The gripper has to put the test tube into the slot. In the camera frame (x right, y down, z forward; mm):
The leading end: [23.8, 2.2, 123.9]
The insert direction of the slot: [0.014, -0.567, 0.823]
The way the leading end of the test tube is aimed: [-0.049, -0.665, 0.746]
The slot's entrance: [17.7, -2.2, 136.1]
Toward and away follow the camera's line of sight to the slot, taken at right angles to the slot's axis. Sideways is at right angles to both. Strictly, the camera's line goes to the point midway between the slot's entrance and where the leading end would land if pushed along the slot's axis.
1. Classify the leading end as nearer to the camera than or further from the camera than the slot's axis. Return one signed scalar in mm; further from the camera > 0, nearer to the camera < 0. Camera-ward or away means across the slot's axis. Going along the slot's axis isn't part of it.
-1.5

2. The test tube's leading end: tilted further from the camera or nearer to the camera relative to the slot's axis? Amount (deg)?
Nearer, 8 deg

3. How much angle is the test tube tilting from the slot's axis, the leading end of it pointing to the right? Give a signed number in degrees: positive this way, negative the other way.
-2

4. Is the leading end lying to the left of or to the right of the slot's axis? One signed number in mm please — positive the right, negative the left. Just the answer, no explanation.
+6.9
